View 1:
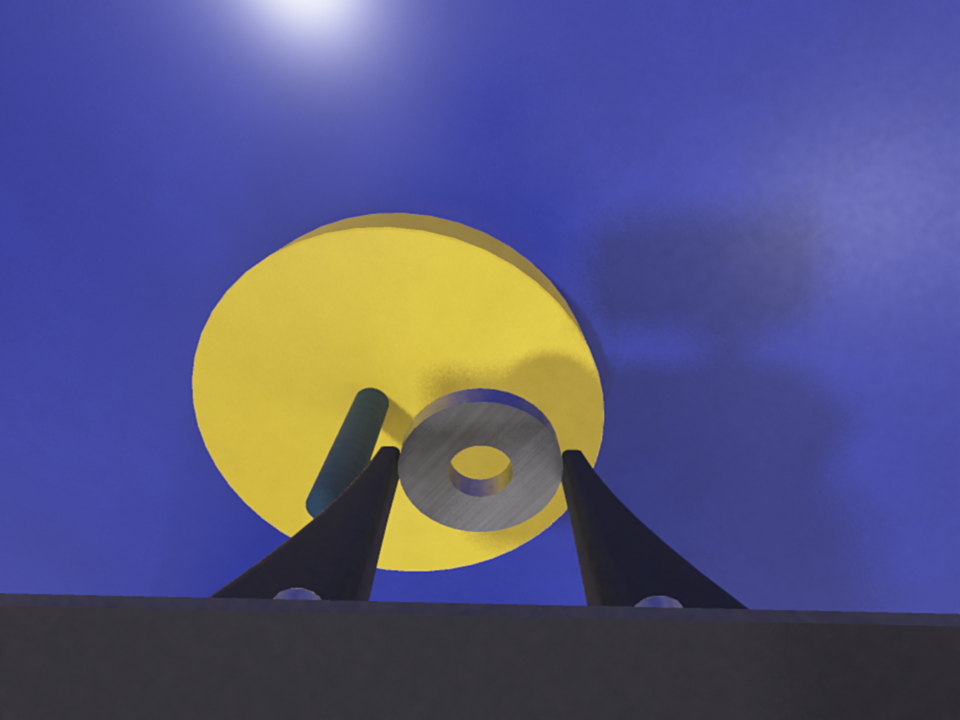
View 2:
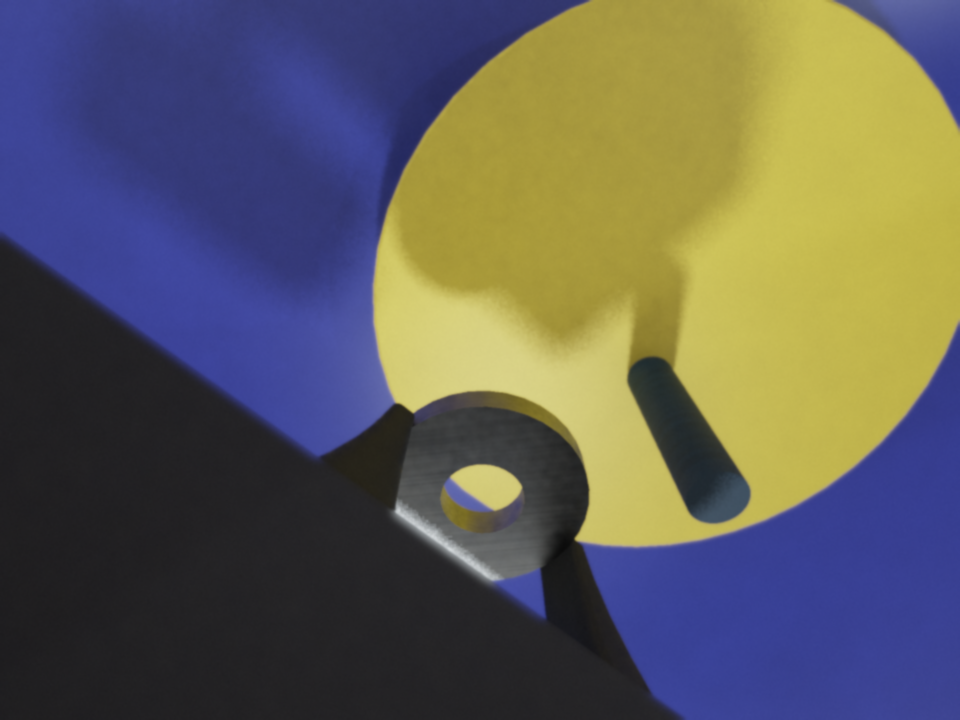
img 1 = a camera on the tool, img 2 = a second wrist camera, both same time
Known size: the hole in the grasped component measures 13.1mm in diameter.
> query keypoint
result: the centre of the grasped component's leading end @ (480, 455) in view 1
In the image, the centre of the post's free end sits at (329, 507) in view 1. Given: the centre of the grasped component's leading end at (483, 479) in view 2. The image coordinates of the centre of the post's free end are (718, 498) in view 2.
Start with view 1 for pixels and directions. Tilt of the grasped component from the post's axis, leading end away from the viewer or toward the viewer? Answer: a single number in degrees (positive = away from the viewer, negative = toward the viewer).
1

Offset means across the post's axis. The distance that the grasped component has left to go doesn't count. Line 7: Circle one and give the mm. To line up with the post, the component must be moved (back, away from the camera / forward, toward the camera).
Back, away from the camera, 30.8 mm
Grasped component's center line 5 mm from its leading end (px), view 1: (480, 470)
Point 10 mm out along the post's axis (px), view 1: (315, 539)
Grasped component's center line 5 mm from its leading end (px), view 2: (482, 498)
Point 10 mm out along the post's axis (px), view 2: (739, 536)
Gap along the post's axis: 6.7 mm
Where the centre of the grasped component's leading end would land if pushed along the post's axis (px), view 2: (482, 456)
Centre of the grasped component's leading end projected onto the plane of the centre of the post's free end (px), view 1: (480, 436)
